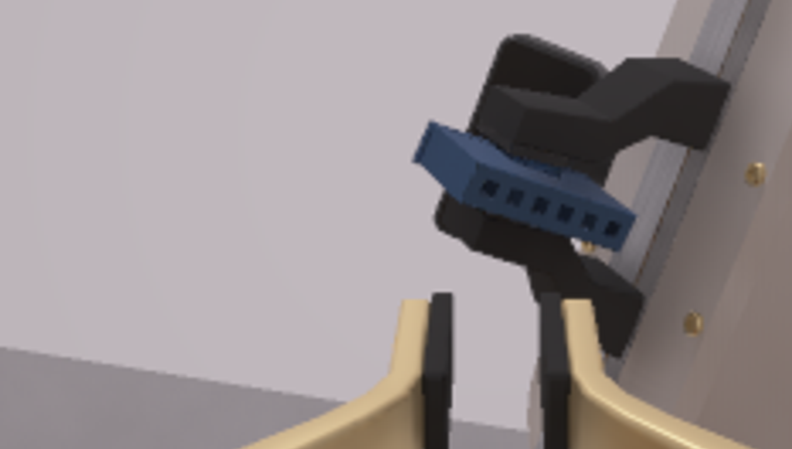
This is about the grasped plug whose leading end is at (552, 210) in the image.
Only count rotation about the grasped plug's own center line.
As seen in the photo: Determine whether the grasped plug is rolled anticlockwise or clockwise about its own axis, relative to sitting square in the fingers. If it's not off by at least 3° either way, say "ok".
clockwise
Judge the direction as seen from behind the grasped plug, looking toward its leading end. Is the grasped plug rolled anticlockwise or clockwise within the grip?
anticlockwise
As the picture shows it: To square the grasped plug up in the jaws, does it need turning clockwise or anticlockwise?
anticlockwise
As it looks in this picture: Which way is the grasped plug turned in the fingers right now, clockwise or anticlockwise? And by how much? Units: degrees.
4° clockwise
